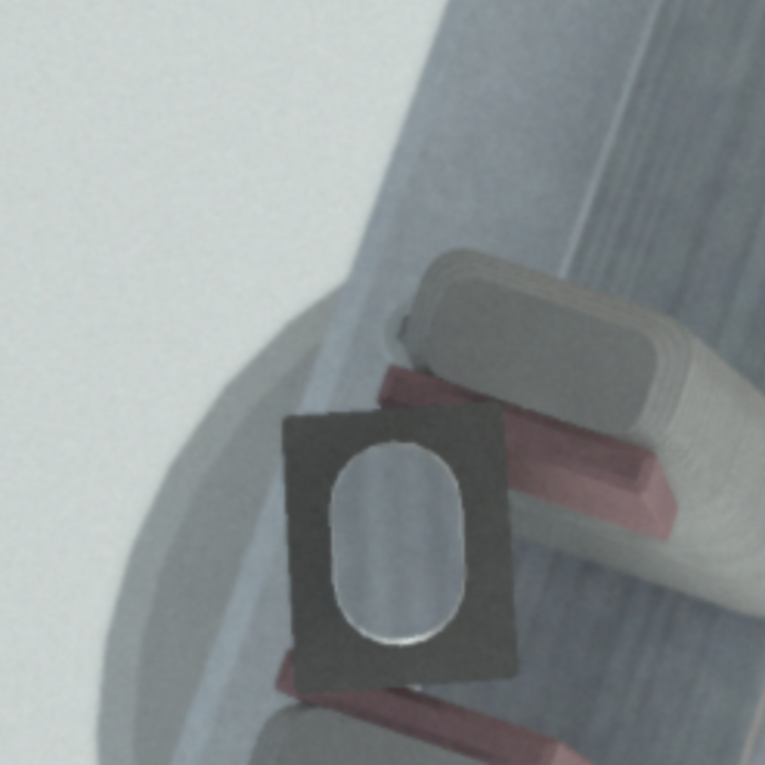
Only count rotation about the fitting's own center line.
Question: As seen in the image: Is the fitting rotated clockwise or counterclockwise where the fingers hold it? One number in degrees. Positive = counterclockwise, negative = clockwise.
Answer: 23

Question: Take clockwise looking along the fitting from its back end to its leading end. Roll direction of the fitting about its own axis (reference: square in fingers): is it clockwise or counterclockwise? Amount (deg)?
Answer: Clockwise, 23°

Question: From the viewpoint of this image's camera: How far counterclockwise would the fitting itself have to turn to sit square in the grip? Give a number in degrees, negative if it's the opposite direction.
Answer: -23

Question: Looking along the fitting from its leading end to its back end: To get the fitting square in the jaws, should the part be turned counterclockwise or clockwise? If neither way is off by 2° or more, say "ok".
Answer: Clockwise
